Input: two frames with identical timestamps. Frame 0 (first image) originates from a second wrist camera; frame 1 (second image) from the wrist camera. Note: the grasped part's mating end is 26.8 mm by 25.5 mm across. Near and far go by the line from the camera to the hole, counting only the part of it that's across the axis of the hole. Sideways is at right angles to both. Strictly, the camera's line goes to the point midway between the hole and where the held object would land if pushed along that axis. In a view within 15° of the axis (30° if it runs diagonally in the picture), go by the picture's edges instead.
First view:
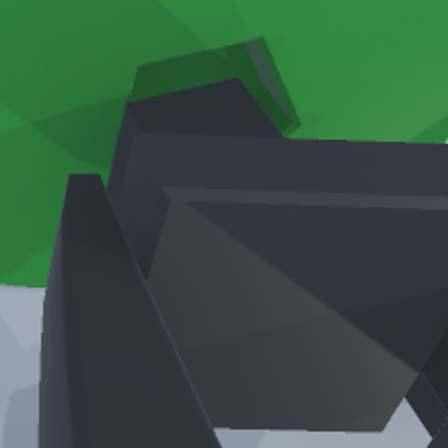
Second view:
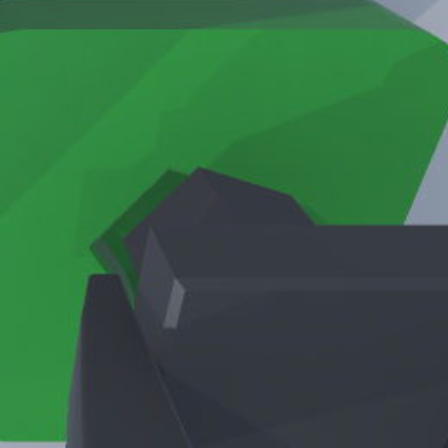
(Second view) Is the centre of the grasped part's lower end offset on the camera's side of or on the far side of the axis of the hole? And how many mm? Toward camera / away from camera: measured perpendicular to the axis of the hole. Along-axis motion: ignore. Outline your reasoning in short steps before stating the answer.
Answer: The second view: leading end at (205, 235), hole at (183, 247)
The first view: leading end at (184, 145), hole at (202, 121)
Let g be the gap along the axis, d the offset away from the second view's camera, and s the offset to the right in the second view
s ≈ 4.2 mm
In the second view it looks -0.3 mm out along the axis: 0.62 g + 0.78 d - 0.02 s = -0.3
In the first view it looks 2.0 mm out along the axis: 0.61 g - 0.79 d - 0.09 s = 2.0
Solving: g = 1.7 mm, d = -1.7 mm
So: camera's side, 1.7 mm

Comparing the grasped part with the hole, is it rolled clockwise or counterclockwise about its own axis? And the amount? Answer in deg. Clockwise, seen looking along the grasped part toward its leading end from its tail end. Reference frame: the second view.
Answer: 0 deg
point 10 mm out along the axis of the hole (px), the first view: (224, 156)
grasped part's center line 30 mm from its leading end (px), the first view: (256, 273)
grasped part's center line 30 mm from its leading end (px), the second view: (277, 357)
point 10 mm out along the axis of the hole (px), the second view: (201, 282)
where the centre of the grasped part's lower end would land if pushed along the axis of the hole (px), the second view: (202, 229)
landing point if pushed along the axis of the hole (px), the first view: (181, 140)

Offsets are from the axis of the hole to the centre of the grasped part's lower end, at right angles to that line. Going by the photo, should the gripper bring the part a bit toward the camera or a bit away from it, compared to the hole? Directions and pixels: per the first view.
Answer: A bit toward the camera, 1.3 mm.

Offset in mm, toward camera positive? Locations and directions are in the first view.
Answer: -1.3 mm

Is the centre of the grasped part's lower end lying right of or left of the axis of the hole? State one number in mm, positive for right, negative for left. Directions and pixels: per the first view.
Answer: -4.3

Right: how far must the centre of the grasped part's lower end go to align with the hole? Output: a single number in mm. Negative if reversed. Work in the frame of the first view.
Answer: +4.3

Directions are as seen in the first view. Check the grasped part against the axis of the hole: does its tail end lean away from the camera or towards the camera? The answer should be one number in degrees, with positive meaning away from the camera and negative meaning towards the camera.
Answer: 0
